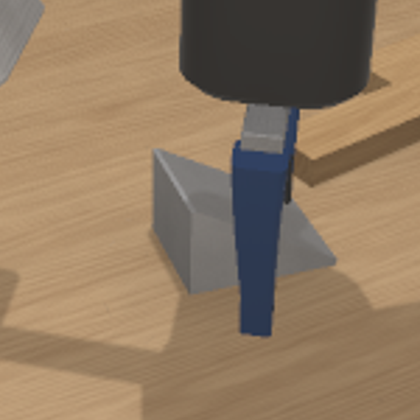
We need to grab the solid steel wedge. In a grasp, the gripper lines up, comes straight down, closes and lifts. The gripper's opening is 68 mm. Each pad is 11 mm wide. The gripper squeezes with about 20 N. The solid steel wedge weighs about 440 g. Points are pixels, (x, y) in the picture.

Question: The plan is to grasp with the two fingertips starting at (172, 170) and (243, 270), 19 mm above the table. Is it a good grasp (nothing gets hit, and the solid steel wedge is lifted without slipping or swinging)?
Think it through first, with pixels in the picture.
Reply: Way in: clear.
The fingers overlap it by 16 mm from their tips.
Width at the pads: 44 mm
Once gripped, the pads press on it head-on.
Weight: about 440 g
Center of mass: (222, 222), 9 mm horizontally from the middle of where it's gripped
The pads can hold that.
Answer: Yes.
